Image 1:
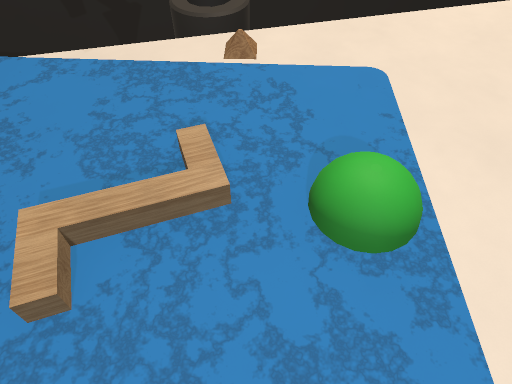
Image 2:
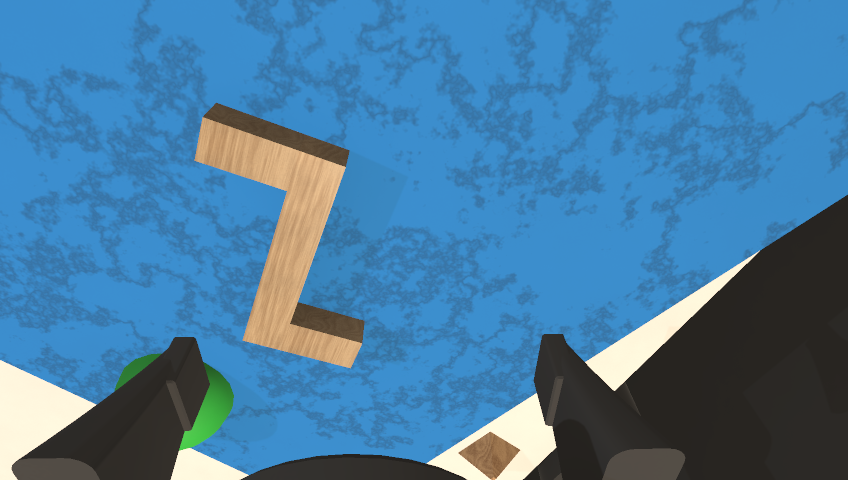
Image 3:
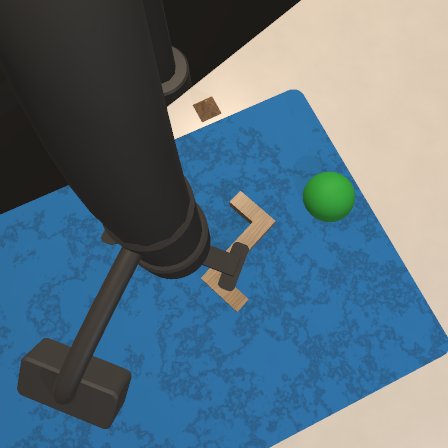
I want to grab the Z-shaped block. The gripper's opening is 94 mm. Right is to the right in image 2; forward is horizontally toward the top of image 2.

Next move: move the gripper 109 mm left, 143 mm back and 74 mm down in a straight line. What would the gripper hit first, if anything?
Nothing
